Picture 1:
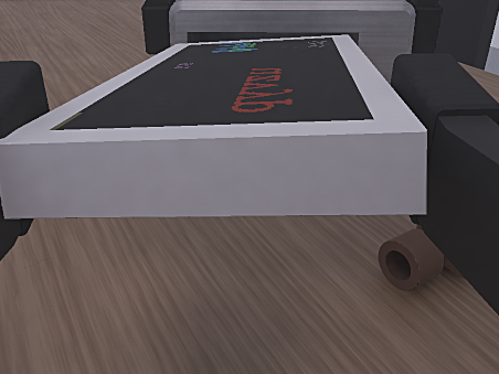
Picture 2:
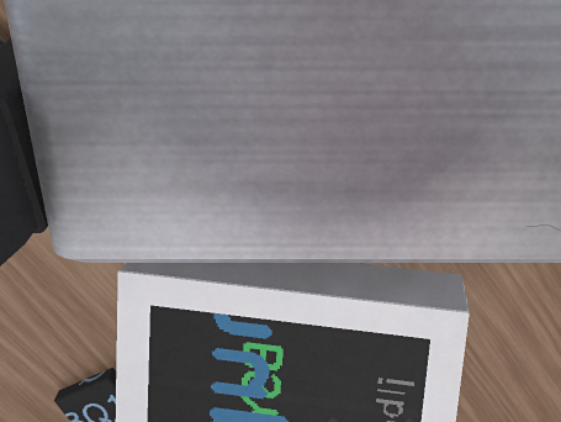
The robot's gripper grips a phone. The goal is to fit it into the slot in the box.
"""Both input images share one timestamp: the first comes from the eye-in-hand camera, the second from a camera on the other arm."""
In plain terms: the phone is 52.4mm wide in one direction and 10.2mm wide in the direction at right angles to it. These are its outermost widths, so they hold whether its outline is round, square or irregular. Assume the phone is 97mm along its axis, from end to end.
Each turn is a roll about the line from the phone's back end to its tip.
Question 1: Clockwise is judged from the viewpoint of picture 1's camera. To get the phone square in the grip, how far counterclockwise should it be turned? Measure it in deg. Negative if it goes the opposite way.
-3
